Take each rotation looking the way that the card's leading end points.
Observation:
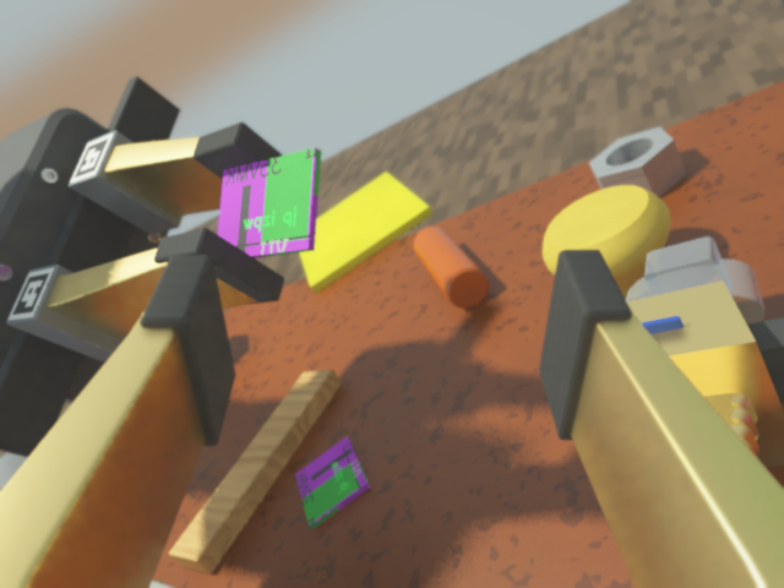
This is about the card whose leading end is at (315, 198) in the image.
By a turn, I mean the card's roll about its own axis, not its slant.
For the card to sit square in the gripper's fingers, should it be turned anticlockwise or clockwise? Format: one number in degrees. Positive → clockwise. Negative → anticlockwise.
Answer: -15.8

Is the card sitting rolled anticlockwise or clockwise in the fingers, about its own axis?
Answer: clockwise
